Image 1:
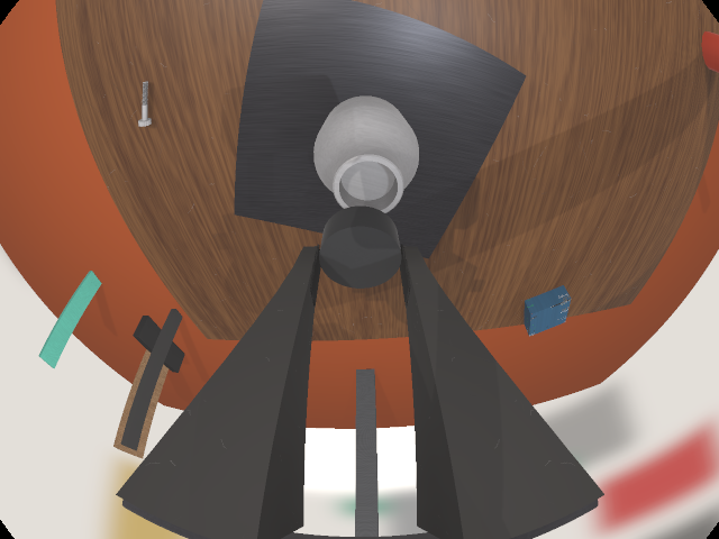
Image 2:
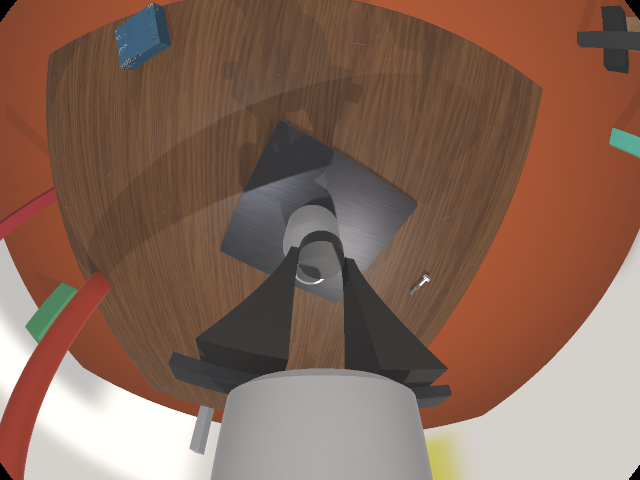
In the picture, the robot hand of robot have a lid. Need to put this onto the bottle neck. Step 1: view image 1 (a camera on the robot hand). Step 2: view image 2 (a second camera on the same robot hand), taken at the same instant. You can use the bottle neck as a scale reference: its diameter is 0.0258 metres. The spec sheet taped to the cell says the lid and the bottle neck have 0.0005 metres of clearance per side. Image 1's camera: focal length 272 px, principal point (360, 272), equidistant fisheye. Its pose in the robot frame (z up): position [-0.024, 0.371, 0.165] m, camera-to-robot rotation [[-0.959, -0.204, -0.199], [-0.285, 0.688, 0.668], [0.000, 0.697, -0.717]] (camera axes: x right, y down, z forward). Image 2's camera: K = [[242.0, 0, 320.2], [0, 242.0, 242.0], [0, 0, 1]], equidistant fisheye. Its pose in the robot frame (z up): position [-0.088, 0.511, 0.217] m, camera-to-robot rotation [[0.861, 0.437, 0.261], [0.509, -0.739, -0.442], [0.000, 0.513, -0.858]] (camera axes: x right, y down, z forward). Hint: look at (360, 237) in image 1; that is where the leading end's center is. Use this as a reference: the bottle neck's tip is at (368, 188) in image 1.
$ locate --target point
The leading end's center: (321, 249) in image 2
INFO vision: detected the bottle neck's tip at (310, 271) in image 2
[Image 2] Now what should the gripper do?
Shift the lid 7.3 mm to the left and 20.5 mm away from the viewer. Then slide it straight on.
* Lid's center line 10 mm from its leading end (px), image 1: (360, 253)
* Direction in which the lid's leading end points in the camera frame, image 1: [0.00, -0.70, 0.72]
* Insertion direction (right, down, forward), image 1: [0.00, -0.70, 0.72]
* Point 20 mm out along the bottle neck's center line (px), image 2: (309, 290)
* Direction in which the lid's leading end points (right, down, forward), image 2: [0.00, -0.51, 0.86]
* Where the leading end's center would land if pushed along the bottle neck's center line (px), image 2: (321, 248)
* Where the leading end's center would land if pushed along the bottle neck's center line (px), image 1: (360, 236)
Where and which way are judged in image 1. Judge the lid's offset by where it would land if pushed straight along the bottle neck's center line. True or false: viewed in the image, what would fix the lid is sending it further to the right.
True
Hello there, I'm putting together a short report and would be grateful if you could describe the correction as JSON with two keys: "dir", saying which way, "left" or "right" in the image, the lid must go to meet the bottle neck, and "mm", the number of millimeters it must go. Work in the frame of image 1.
{"dir": "right", "mm": 3.5}
